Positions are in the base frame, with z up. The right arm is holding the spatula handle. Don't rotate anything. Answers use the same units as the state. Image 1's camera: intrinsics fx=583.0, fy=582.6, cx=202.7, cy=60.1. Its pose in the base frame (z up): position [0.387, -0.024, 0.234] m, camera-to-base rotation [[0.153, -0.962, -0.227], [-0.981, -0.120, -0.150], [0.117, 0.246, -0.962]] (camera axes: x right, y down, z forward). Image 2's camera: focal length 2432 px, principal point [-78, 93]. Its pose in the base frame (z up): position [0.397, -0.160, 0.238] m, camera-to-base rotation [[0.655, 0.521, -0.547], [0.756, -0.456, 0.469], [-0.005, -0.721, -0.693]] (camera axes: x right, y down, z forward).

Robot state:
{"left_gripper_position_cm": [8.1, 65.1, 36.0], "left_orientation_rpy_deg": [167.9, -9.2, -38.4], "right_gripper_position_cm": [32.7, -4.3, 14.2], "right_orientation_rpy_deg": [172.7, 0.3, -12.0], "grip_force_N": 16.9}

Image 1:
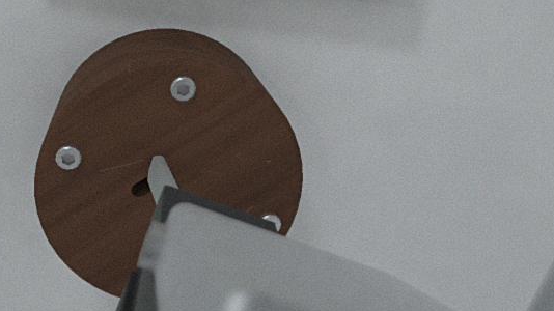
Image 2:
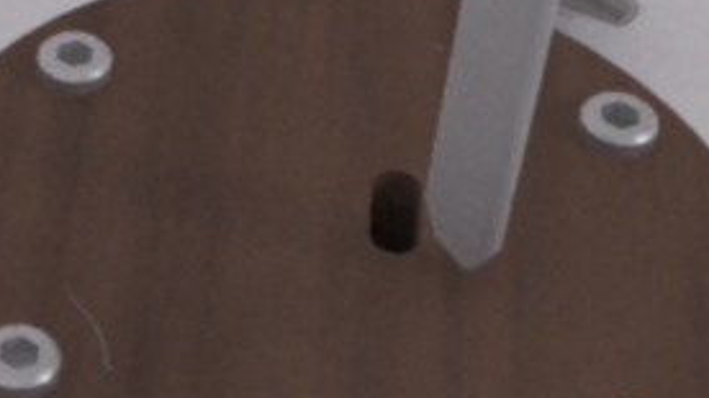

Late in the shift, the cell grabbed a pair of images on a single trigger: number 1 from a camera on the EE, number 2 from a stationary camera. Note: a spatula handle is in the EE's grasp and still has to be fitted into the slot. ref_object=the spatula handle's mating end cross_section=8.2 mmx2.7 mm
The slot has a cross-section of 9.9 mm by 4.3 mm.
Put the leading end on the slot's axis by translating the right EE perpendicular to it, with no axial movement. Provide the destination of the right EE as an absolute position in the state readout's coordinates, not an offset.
[32.0, -4.2, 14.2]
